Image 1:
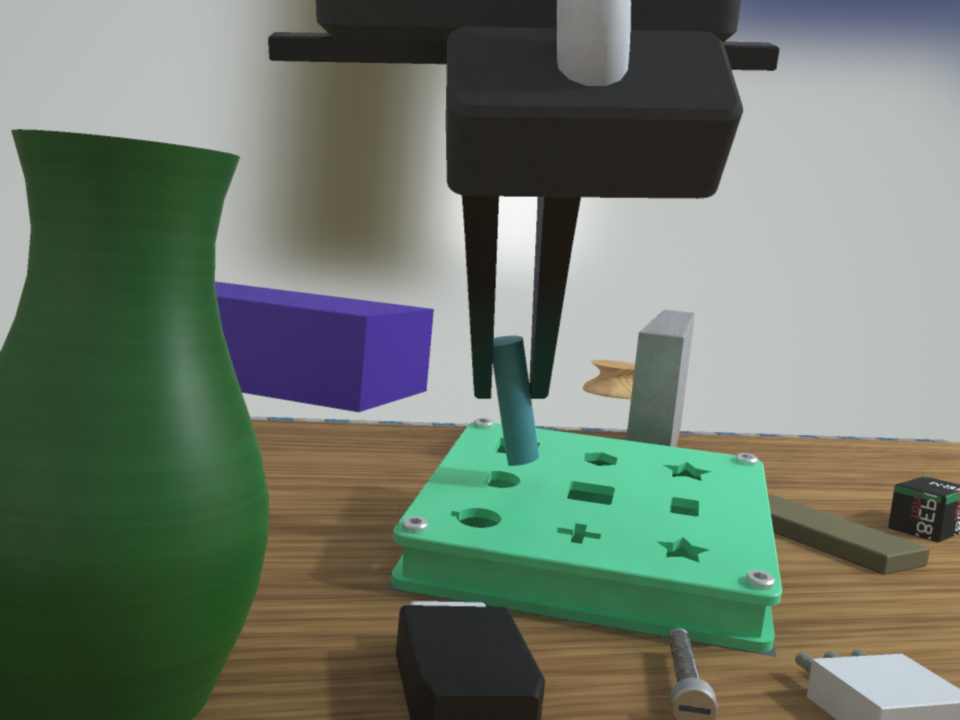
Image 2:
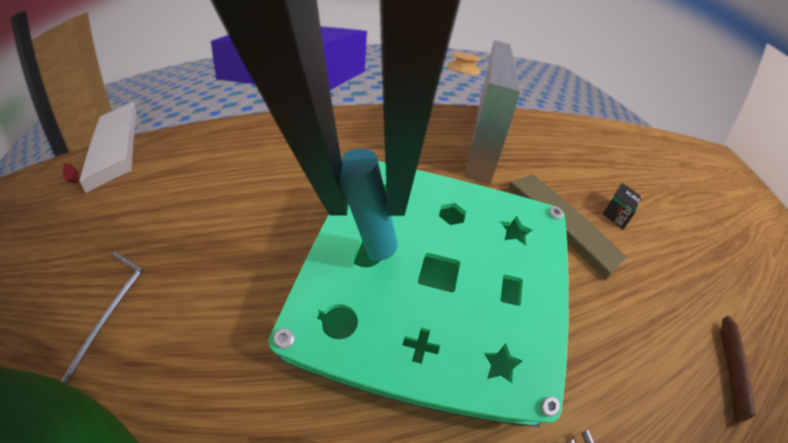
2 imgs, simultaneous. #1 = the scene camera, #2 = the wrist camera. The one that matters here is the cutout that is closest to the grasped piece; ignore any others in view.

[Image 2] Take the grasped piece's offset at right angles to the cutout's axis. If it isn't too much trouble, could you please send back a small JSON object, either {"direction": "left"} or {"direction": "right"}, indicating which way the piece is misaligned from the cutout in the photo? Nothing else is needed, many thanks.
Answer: {"direction": "right"}

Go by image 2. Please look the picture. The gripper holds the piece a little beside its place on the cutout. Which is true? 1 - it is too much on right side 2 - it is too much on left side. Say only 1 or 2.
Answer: 1

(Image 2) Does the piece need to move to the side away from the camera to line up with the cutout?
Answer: Yes

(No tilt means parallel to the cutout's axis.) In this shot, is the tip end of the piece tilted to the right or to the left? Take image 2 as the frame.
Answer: It's tilted to the right.

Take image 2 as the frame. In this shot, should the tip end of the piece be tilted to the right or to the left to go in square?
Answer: It should be tilted to the left.

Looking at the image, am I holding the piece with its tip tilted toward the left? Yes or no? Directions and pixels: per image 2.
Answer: No

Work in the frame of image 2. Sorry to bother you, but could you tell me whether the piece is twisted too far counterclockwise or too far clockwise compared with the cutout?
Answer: Counterclockwise

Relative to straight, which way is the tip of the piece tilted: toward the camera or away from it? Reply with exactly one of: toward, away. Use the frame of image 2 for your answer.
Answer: toward

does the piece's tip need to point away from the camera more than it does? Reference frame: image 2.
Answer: yes
